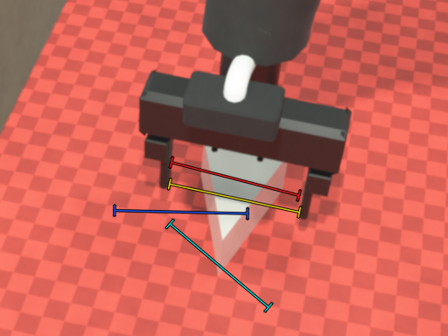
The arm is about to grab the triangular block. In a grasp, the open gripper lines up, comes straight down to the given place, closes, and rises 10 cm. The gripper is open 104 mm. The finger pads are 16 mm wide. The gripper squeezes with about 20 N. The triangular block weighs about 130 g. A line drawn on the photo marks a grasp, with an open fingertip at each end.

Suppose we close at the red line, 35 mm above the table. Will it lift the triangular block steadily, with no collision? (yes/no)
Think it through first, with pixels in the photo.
Open fingertips: (171, 162) and (298, 195)
Way in: clear.
The fingers overlap it by 7 mm from their tips.
Width at the pads: 50 mm
Once gripped, the pads press on it about 20° from head-on.
Weight: about 130 g
Center of mass: (236, 193), 2 mm horizontally from the middle of where it's gripped
The pads can hold that.
Answer: yes
